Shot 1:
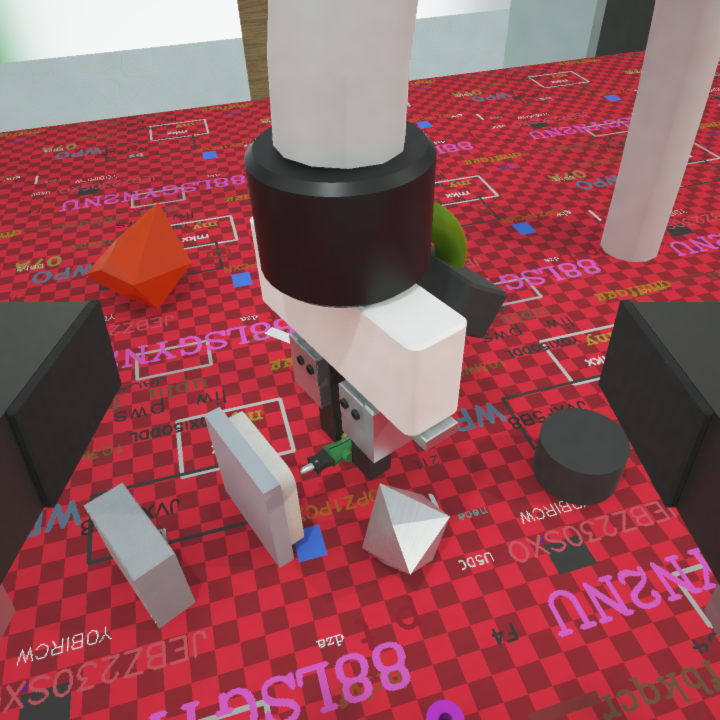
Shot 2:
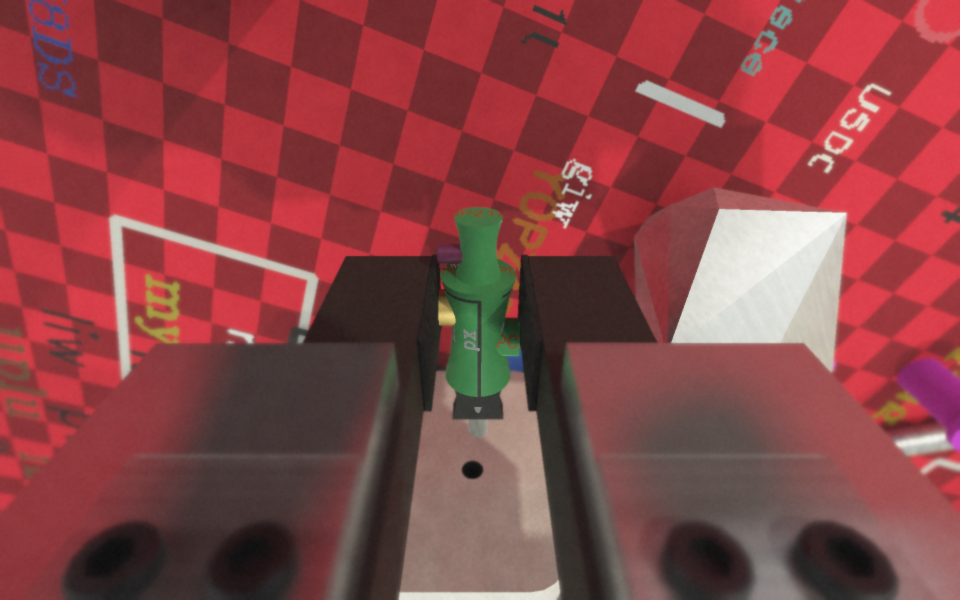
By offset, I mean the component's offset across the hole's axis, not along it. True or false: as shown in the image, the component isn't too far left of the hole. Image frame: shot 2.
True
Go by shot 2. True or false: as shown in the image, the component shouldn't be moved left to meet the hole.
False
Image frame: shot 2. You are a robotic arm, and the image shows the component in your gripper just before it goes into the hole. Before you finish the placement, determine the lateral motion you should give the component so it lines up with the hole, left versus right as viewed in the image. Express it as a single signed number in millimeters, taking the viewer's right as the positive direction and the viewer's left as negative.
-1.1 mm
